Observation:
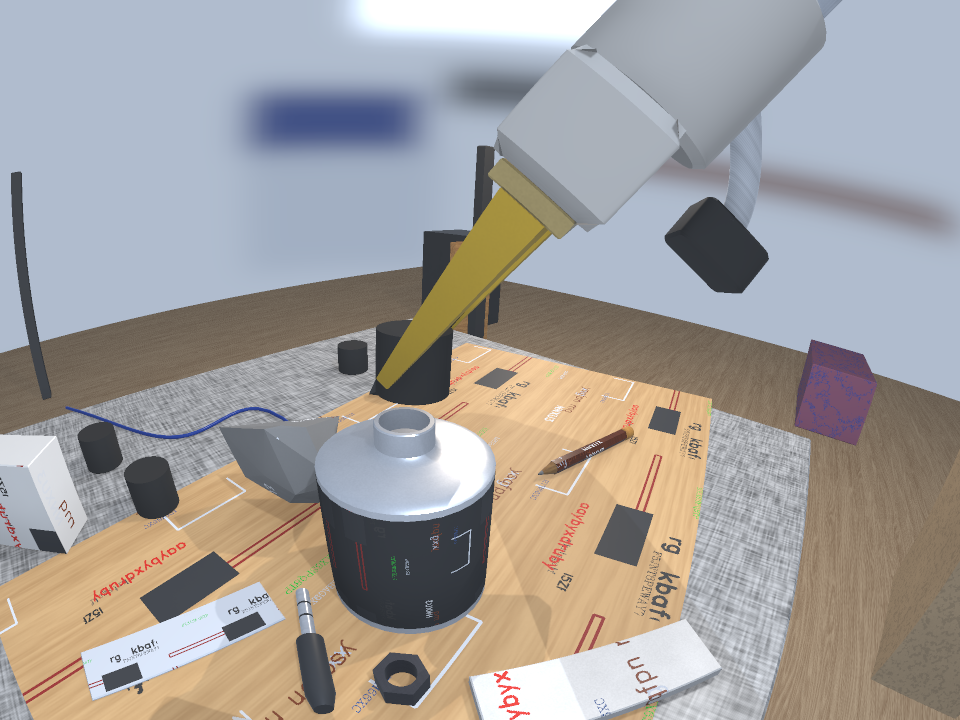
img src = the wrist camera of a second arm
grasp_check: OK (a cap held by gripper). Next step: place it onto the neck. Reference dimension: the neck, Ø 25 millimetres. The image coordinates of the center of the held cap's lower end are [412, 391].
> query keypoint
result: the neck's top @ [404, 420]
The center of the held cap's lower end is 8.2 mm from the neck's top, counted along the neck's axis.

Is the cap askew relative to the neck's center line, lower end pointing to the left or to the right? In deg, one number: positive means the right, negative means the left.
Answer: -2
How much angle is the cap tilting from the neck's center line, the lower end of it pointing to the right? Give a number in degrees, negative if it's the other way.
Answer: -2
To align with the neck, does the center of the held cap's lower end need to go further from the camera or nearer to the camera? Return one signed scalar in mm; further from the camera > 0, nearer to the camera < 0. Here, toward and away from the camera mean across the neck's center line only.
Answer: -10.0
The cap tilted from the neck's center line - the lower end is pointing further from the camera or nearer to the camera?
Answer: nearer
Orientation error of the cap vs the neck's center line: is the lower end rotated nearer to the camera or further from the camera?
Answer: nearer
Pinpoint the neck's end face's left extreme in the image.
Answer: [374, 420]
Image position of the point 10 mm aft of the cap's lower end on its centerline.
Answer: [413, 367]
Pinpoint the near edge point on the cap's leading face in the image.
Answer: [412, 405]
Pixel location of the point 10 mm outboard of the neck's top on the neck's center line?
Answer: [403, 397]
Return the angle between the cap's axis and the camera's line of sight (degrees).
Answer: 69
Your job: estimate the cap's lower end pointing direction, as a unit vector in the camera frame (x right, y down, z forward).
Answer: [-0.08, 0.95, 0.29]
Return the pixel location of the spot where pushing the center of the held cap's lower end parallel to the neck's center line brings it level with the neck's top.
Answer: [412, 409]
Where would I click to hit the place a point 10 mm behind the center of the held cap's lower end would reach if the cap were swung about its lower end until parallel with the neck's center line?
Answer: [412, 368]
